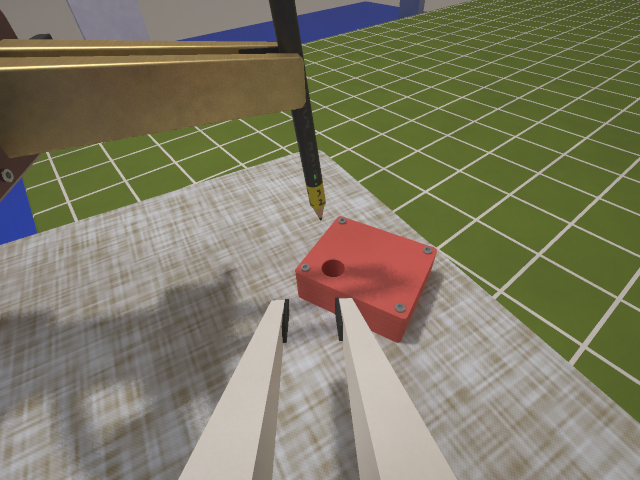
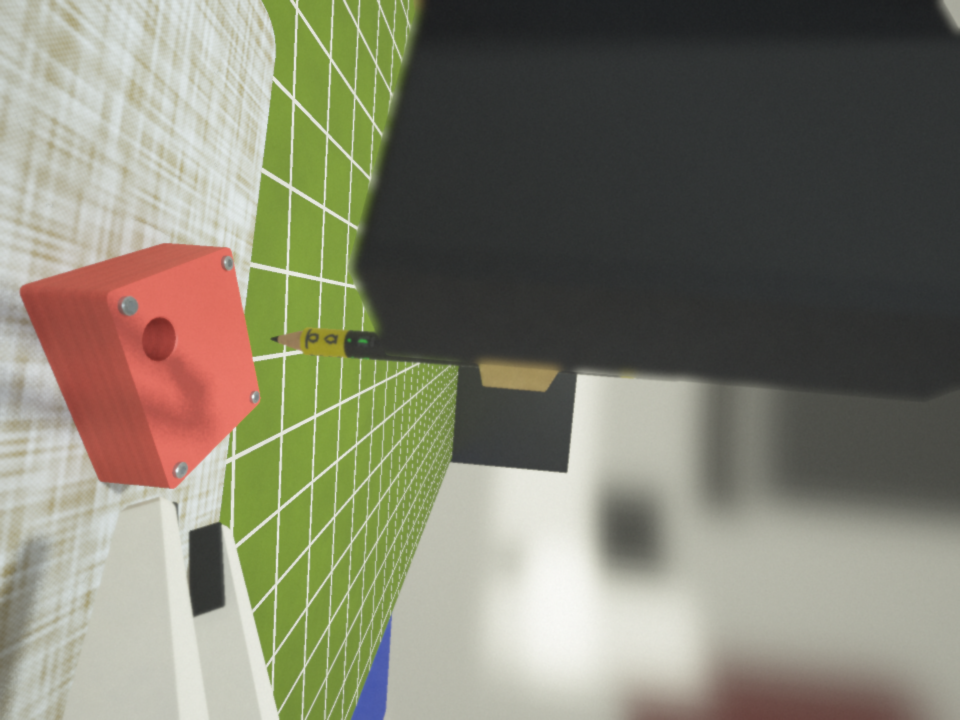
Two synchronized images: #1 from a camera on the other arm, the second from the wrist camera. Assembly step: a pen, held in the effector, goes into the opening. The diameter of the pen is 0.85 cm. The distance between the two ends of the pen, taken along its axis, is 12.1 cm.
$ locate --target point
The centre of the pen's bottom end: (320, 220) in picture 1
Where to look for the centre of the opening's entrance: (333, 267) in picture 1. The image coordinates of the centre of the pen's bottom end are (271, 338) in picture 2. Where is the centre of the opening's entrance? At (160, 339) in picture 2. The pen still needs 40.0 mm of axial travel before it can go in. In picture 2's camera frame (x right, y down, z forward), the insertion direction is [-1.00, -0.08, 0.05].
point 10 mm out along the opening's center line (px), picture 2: (190, 341)
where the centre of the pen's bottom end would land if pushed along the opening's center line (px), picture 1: (322, 268)
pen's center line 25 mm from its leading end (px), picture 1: (314, 183)
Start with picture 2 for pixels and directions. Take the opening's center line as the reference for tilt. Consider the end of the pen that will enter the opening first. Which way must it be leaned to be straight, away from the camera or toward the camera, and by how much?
Toward the camera, 6°
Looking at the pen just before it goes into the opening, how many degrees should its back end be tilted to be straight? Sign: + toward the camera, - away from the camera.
-6°
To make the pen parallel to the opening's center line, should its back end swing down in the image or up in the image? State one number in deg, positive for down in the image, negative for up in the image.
1
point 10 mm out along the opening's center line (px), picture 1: (333, 256)
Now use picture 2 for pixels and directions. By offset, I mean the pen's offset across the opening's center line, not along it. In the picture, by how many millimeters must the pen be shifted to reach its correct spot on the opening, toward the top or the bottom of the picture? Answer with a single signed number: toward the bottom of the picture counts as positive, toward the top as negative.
+3.1 mm
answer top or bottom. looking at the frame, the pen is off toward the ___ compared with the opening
top
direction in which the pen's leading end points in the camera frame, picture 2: [-0.99, -0.07, 0.15]
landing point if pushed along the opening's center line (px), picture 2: (147, 328)
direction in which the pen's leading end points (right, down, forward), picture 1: [0.13, 0.68, 0.73]
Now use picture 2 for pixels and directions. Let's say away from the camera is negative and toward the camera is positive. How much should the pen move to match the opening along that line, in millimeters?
-5.7 mm
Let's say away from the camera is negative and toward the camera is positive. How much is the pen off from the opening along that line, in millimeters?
+5.7 mm
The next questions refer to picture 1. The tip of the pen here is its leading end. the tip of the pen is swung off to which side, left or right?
right
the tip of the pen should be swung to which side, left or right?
left
